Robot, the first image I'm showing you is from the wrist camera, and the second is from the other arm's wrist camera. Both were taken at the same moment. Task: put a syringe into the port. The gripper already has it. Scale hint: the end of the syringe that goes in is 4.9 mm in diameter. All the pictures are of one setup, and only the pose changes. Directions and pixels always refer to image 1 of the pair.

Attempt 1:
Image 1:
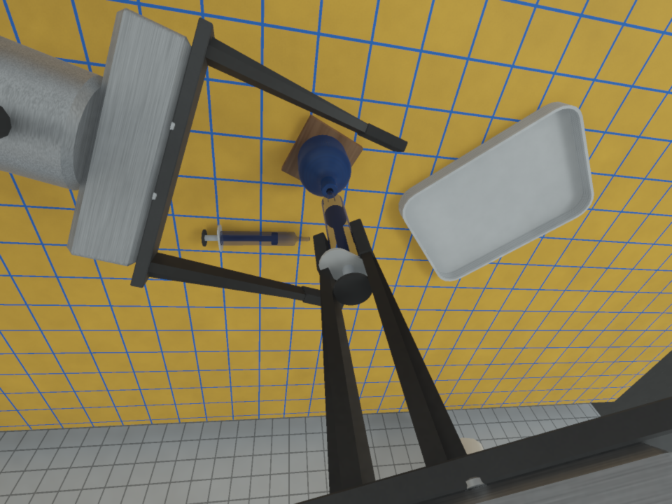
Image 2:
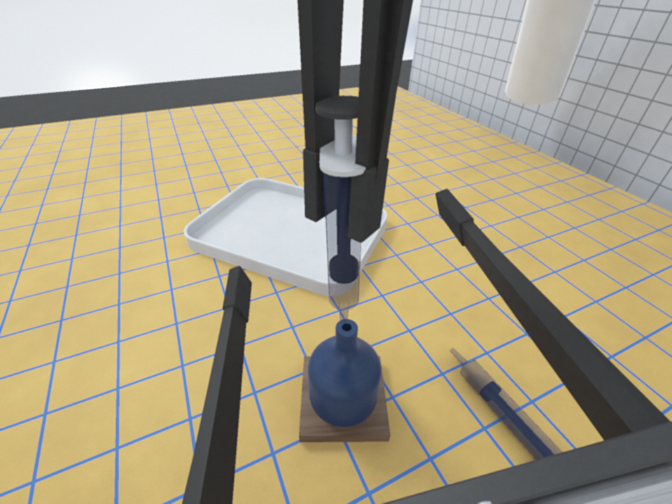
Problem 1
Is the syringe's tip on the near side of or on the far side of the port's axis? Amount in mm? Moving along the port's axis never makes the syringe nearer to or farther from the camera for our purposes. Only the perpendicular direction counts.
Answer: near side, 2.8 mm
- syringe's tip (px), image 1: (329, 193)

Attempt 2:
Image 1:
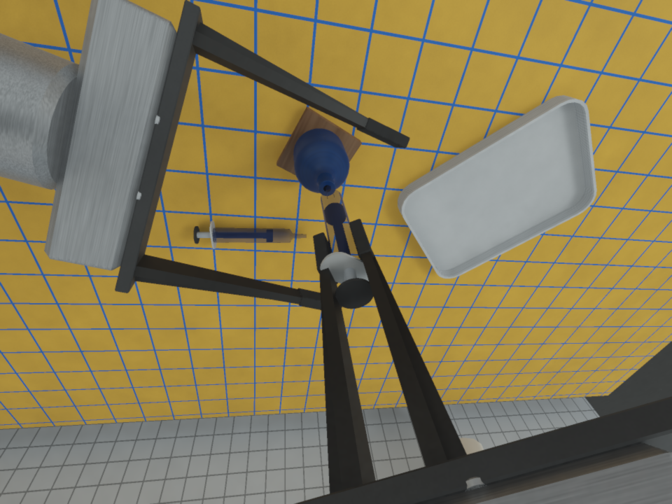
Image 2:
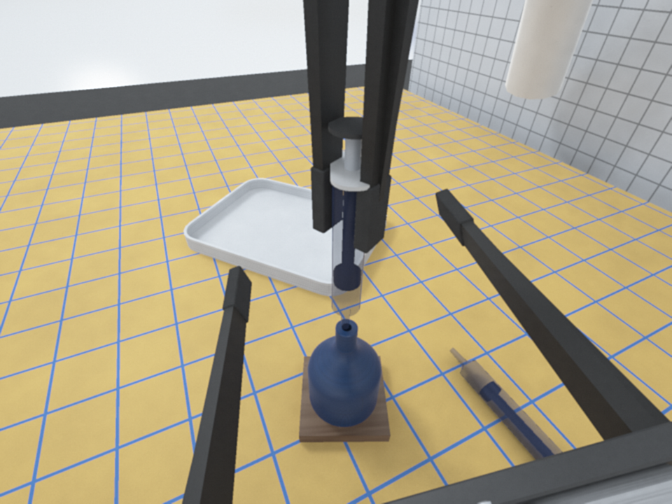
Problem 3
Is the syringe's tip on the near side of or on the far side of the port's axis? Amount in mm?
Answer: near side, 0.4 mm
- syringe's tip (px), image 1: (328, 187)

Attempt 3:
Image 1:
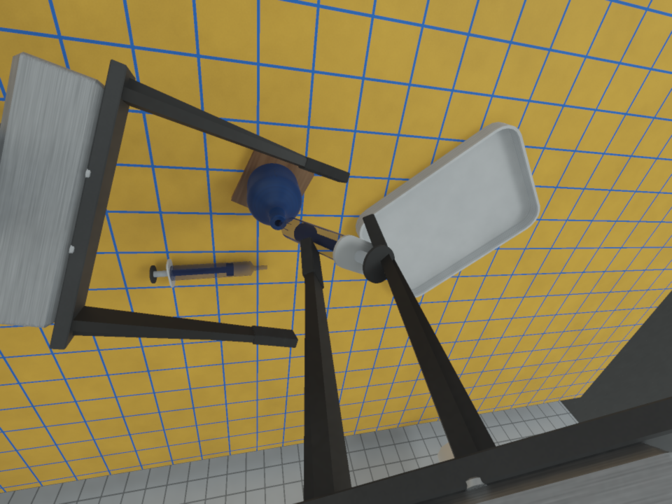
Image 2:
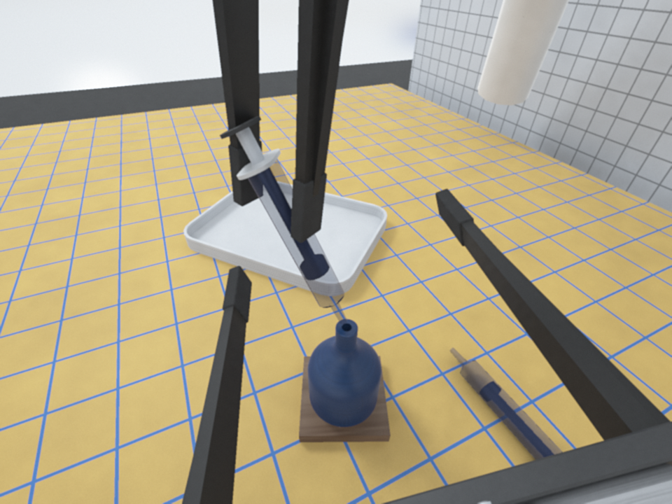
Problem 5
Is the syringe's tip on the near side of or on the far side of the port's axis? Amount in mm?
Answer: near side, 0.8 mm
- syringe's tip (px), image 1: (281, 224)

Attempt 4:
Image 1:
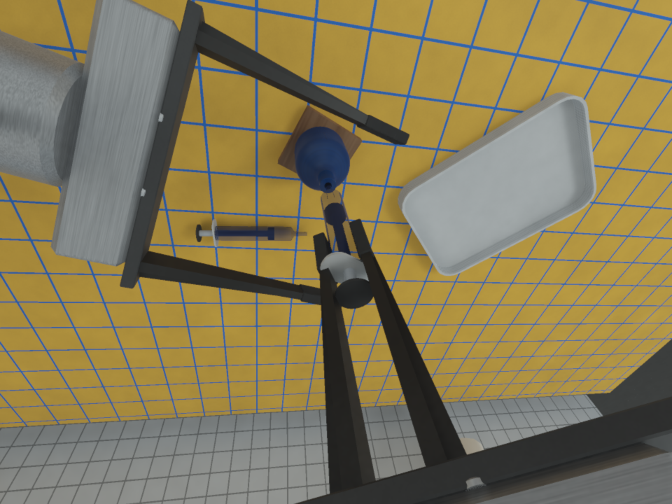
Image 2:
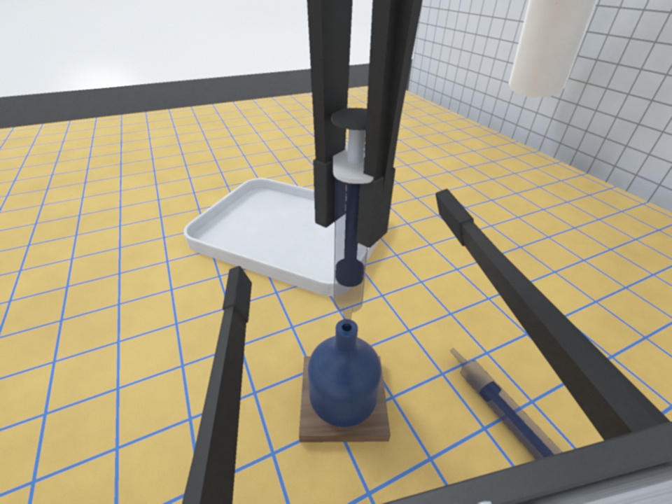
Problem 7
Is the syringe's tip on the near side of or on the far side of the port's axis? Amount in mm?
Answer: 0.0 mm
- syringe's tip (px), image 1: (328, 187)

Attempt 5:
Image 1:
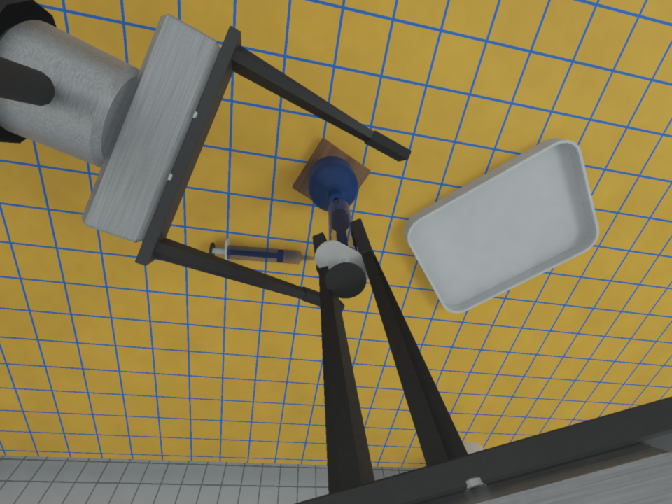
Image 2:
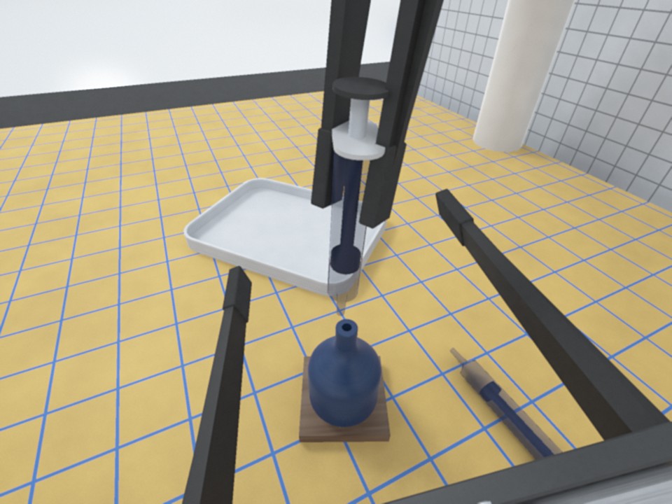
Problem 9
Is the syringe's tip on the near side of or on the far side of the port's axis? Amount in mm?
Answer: near side, 4.0 mm
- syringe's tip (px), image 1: (338, 201)

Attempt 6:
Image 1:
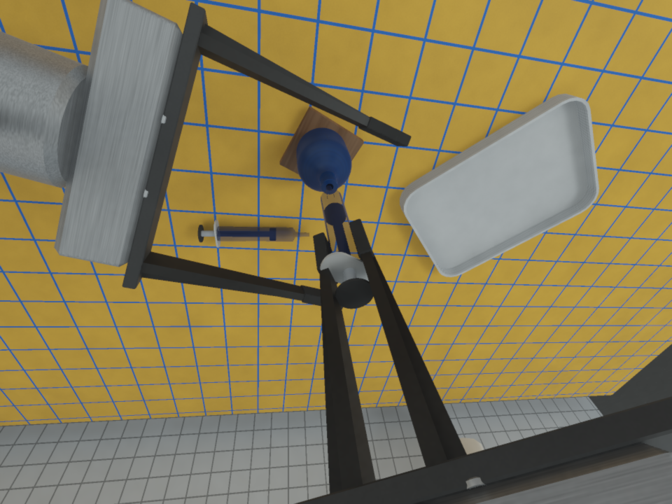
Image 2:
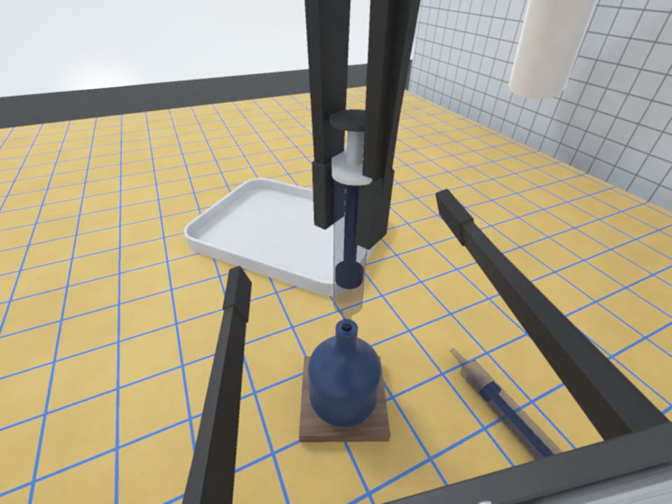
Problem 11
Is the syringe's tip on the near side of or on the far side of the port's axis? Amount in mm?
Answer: near side, 1.1 mm
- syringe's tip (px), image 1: (328, 187)
